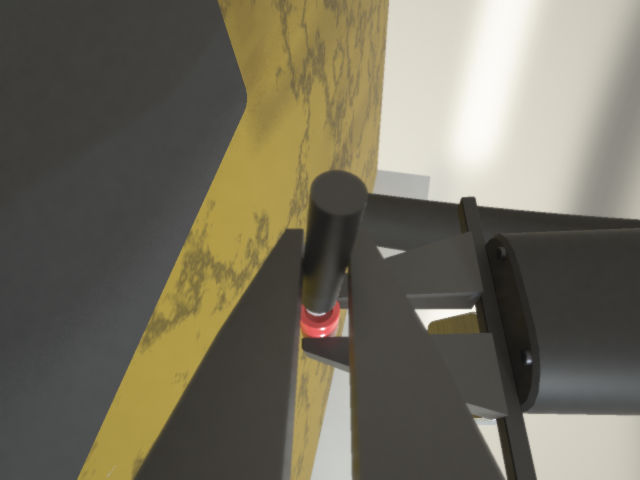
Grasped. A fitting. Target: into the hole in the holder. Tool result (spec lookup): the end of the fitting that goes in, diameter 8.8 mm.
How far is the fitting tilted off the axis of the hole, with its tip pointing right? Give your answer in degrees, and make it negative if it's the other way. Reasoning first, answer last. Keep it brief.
Tip at (317, 303)
50 mm back along its center line: (335, 212)
If it were straight, that would be at (314, 222)
The difference has a component of 20.6 px right
At about 4.64 px/mm, that's 20.6 / 4.64 = 4.4 mm
Its rear end leans asin(4.4 / 50) = 5° that way, so its tip points left
Answer: -5
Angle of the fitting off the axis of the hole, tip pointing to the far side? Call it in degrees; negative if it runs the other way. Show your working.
If it were straight, the fitting would be seen about 20° from end-on
It's seen about 23° from end-on
Its rear end leans 23 - 20 = 3° to the far side, so its tip points to the near side
Answer: -3
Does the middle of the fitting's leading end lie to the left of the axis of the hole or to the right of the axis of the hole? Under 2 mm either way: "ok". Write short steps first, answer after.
Tip at (317, 303), hole at (318, 308)
Gap along the axis ≈ 7.5 mm
Pushed straight in, it lands at (317, 310)
Its miss has a component of 1.3 px left
Scale that way ≈ 2.88 px/mm
Offset = 1.3 / 2.88 = 0.5 mm
Answer: ok
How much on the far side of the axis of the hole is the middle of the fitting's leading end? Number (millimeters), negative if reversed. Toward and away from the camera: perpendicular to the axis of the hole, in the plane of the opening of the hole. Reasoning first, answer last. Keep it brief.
Tip at (317, 303), hole at (318, 308)
Gap along the axis ≈ 7.5 mm
Pushed straight in, it lands at (317, 310)
Its miss has a component of 2.0 px to the near side
Scale that way ≈ 2.77 px/mm
Offset = 2.0 / 2.77 = 0.7 mm
Answer: -0.7
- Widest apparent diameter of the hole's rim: 29 px
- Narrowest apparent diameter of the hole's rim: 27 px
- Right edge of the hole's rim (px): (333, 308)
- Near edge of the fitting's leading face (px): (317, 315)
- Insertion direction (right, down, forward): [0.00, 0.49, 0.87]
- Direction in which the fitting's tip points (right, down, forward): [-0.08, 0.54, 0.84]
